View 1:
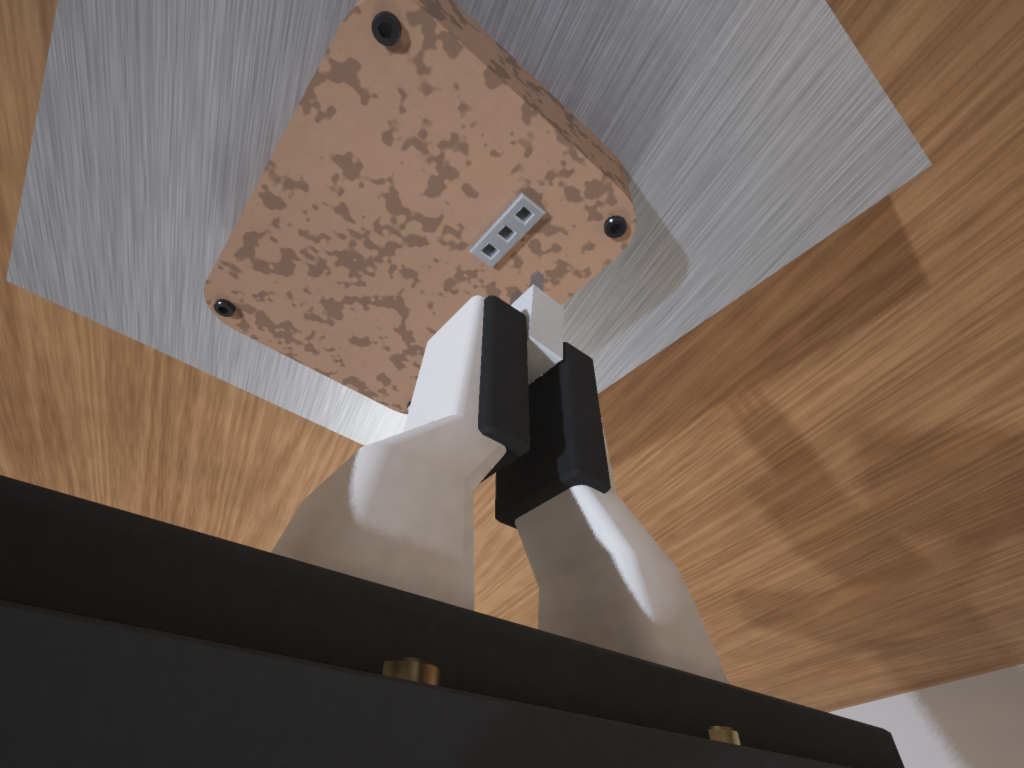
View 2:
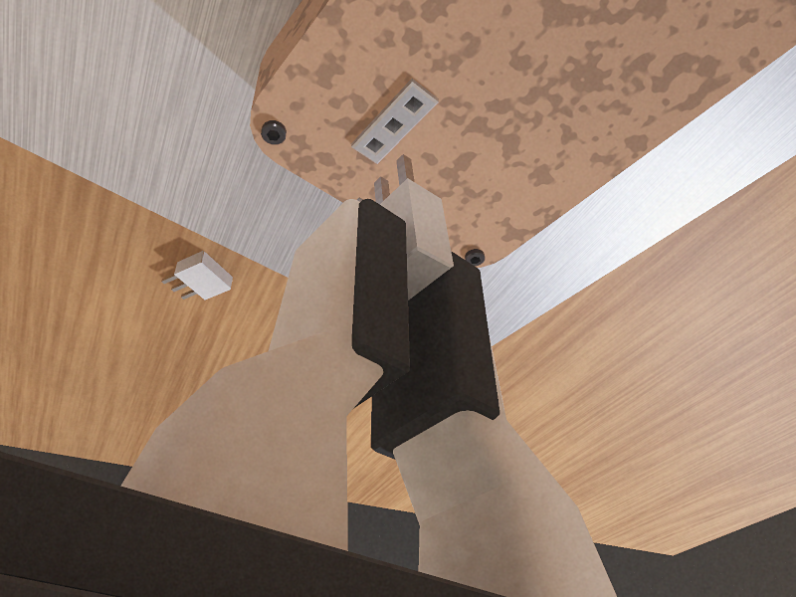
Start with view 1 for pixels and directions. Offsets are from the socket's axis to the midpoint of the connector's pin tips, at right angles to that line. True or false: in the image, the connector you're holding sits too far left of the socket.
False
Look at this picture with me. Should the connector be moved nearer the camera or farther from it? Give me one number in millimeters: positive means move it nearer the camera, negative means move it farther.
+1.5 mm
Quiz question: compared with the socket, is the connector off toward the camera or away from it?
Away from it
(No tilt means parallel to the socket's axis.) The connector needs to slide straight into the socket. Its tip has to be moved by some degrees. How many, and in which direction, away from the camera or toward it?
2.1 degrees, toward the camera.
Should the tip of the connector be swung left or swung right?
It should be swung left.
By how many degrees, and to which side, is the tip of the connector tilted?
2.6° to the right
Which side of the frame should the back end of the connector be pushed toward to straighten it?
Right
